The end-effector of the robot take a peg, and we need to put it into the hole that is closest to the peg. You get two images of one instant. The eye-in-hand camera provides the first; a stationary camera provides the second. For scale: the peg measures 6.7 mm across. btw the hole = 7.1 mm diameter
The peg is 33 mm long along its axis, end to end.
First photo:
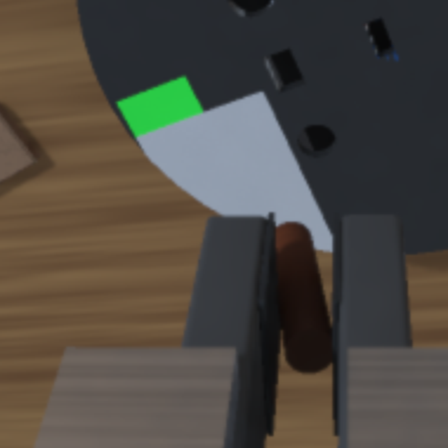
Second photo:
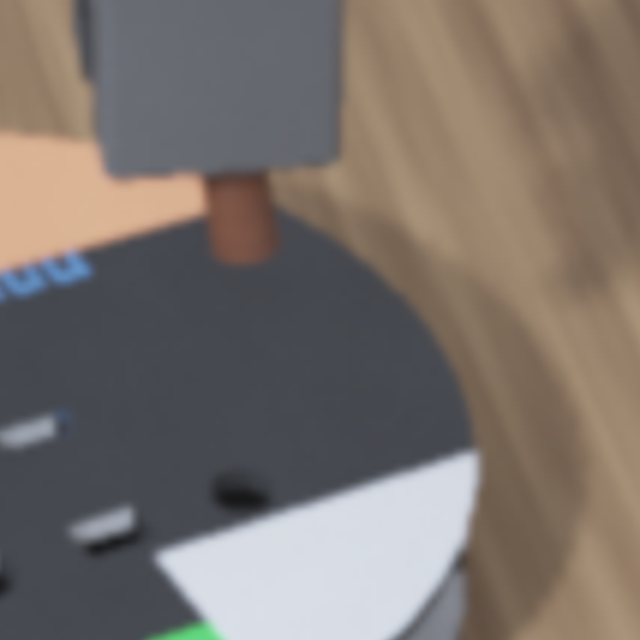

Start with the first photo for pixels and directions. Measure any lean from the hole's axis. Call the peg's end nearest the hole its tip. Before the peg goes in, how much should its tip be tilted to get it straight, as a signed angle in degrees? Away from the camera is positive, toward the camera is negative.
-10°
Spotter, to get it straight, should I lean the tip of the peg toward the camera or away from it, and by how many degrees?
Toward the camera, 10°
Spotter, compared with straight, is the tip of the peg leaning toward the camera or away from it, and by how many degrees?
Away from the camera, 10°
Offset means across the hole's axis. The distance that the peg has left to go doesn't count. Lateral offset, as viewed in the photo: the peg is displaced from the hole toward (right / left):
Left
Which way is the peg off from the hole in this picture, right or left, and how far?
Left, 3.3 mm
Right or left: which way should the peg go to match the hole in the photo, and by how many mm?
Right, 3.3 mm
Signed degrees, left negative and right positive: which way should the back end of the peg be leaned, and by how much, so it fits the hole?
-6°
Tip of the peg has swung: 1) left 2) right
1
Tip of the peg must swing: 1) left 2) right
2
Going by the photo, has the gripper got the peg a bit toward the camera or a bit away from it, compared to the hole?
A bit toward the camera, 1.1 mm.
